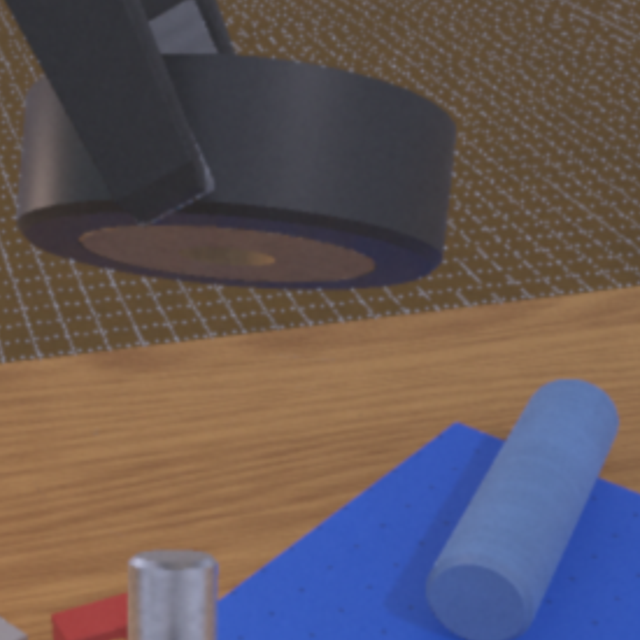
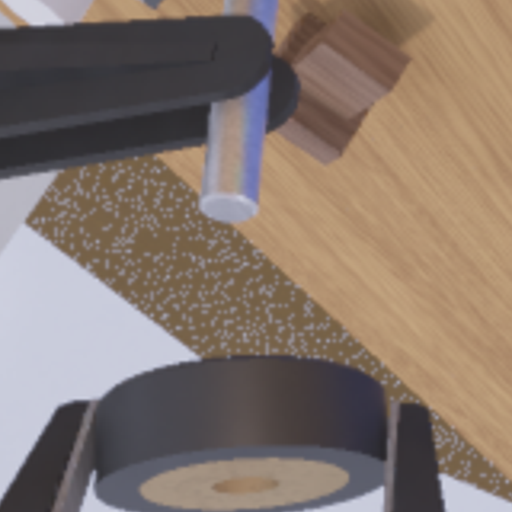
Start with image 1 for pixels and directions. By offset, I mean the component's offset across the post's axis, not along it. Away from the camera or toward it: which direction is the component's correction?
Toward the camera.
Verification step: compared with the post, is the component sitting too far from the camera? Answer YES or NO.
YES
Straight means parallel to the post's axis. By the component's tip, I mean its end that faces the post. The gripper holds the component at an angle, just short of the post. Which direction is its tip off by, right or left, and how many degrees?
Left, 5 degrees
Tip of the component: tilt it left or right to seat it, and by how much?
Right by 5°
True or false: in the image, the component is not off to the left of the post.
True
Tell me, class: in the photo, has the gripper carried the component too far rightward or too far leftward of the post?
It has carried it too far rightward.
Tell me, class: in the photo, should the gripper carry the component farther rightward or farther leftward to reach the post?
It should carry it farther leftward.
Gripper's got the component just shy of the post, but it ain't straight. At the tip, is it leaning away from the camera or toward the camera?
Toward
